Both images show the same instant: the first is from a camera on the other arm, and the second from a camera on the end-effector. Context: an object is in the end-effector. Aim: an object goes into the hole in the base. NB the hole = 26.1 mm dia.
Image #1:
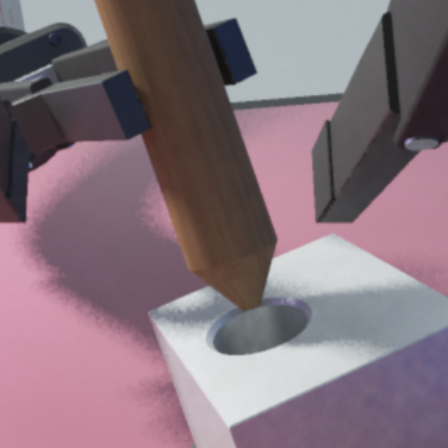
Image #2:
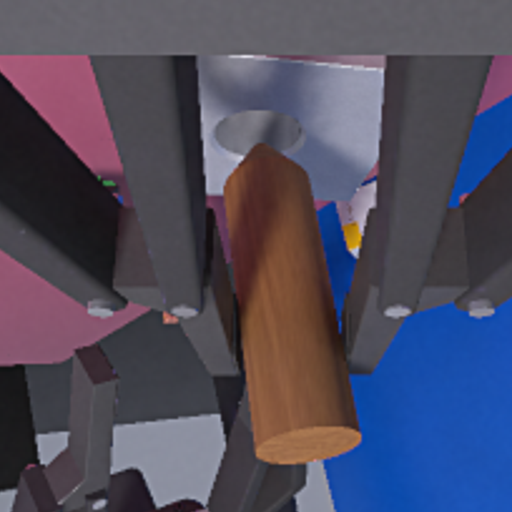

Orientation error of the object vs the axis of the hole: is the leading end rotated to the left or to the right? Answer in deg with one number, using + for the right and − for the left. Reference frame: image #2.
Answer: -5
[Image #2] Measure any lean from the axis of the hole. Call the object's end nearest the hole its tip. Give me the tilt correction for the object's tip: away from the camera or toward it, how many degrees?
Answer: Toward the camera, 13°
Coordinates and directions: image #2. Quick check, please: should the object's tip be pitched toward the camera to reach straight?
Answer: Yes
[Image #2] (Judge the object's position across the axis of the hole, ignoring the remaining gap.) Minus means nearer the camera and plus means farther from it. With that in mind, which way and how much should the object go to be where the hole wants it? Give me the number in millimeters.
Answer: +1.7 mm
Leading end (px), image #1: (251, 306)
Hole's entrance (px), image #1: (258, 324)
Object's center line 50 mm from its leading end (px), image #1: (189, 128)
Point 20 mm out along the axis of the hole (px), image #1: (236, 258)
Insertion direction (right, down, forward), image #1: [0.31, 0.91, 0.28]
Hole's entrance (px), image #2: (258, 138)
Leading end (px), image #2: (260, 149)
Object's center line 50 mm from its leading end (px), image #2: (283, 291)
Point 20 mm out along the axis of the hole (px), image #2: (261, 199)
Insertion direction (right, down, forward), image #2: [-0.06, -0.97, 0.24]
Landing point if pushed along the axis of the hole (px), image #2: (259, 135)
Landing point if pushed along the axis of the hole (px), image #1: (256, 322)
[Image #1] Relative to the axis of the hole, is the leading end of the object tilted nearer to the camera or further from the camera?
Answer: Nearer
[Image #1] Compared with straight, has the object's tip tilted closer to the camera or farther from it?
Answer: Closer to the camera.
